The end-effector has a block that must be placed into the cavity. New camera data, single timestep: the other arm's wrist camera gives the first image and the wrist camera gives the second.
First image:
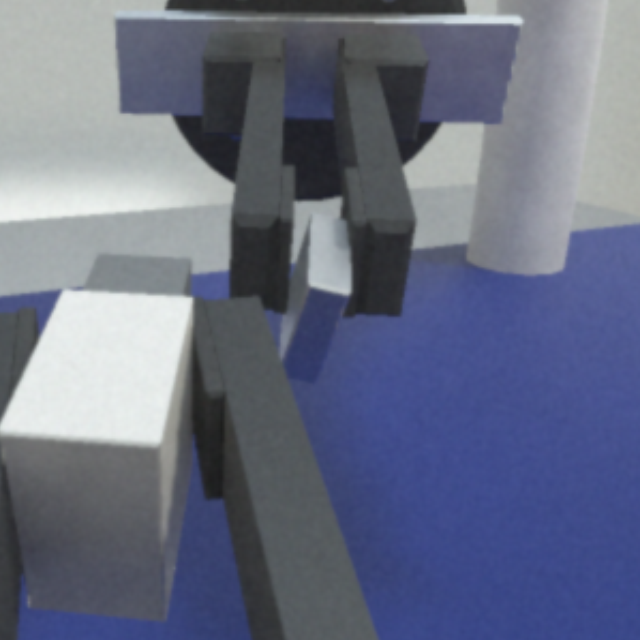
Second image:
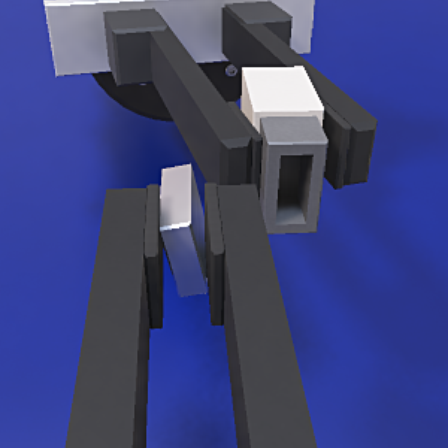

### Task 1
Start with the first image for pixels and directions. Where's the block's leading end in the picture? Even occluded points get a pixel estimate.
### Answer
x=312, y=336
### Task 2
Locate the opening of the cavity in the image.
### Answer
x=147, y=327
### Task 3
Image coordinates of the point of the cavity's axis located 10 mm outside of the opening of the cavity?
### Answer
x=158, y=289
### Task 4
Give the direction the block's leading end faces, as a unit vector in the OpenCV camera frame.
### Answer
[-0.15, 0.58, -0.80]
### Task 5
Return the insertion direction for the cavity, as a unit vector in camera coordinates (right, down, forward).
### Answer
[-0.13, 0.57, -0.81]
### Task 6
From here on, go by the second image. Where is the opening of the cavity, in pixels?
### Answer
x=293, y=191
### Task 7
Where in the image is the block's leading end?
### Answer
x=185, y=199
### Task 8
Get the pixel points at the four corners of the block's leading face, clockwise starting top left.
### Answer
x=165, y=169, x=189, y=165, x=205, y=226, x=182, y=230
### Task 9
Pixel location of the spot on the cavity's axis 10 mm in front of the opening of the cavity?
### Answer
x=302, y=218
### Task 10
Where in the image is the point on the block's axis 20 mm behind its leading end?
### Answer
x=184, y=260
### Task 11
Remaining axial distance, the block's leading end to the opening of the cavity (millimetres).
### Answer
1.0 mm
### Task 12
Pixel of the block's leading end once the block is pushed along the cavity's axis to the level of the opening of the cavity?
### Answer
x=185, y=196
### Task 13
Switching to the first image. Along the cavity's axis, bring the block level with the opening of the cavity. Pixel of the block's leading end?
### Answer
x=312, y=341
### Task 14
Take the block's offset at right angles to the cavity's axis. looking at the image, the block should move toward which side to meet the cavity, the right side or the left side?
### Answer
the left side
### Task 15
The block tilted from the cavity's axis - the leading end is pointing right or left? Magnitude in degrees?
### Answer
Left, 1.1 deg
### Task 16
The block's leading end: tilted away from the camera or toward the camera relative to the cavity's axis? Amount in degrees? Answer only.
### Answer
Away, 0.7 deg
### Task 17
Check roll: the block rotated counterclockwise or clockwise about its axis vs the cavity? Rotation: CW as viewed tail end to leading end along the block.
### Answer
Counterclockwise
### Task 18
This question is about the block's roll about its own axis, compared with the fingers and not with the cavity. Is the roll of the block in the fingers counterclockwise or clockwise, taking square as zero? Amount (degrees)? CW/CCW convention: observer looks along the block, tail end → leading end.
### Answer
Counterclockwise, 11.3 deg
